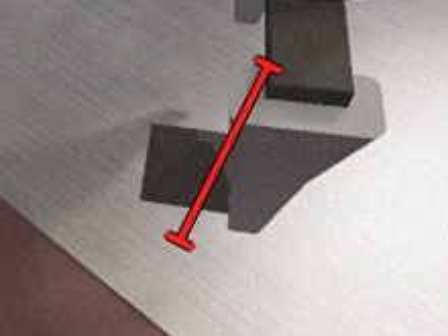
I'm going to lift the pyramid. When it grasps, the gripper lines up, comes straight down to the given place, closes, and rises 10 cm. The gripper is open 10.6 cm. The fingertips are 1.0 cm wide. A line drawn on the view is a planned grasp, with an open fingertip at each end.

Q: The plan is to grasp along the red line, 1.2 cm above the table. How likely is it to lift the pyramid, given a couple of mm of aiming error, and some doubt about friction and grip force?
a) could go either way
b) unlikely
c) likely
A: b
